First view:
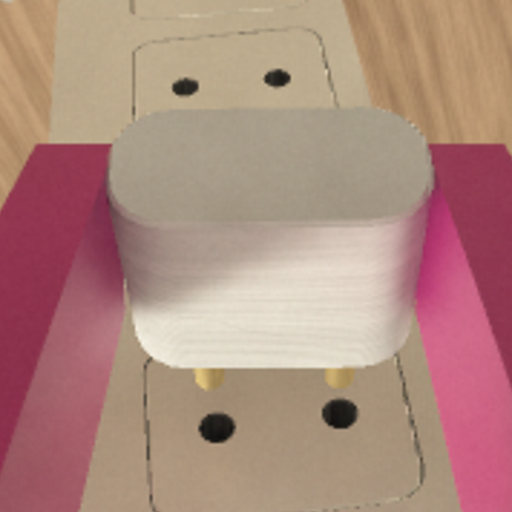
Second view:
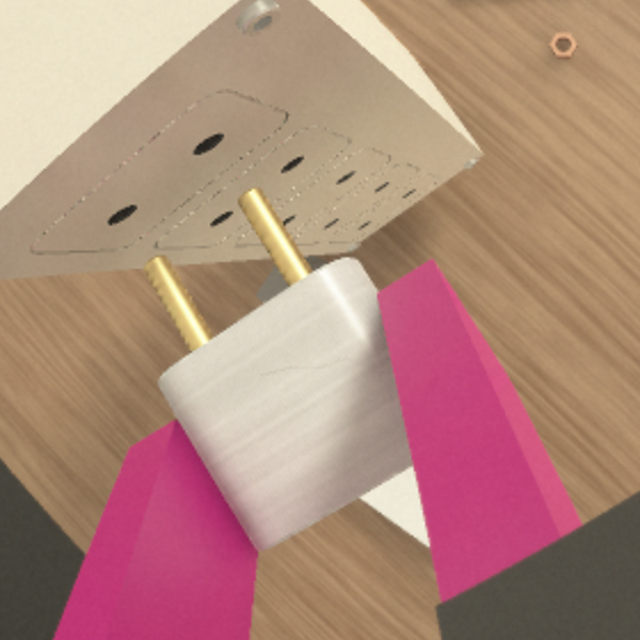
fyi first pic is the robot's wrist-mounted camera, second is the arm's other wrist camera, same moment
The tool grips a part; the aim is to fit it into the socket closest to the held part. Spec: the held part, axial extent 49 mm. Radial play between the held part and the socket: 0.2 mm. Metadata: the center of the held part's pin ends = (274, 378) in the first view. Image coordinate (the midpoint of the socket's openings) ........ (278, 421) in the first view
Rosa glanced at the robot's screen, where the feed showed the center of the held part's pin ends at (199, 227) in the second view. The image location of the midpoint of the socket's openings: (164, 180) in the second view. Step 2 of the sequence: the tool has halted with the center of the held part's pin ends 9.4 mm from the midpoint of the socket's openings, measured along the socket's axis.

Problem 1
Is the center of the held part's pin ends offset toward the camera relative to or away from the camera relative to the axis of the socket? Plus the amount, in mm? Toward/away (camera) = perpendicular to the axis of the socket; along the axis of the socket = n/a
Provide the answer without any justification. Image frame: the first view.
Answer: Away, 2 mm

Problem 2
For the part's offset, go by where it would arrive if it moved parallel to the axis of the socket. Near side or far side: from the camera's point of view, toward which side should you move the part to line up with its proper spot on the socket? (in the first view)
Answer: Near side

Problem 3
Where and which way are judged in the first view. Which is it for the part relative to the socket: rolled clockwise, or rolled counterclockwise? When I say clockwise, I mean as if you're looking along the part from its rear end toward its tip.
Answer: Clockwise

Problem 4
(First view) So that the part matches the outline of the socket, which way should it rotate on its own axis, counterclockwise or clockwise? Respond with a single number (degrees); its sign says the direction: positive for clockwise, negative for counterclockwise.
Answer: -7

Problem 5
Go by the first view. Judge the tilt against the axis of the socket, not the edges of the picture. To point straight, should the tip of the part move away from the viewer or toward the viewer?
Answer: toward

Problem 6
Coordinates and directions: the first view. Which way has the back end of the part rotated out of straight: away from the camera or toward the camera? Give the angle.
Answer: Toward the camera, 3°
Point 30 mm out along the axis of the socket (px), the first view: (273, 305)
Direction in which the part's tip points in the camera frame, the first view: [0.02, 0.72, 0.69]
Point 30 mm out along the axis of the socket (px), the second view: (263, 338)
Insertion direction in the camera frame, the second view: [-0.54, -0.83, 0.12]
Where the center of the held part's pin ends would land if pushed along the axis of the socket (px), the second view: (170, 180)
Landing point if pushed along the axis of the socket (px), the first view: (276, 410)
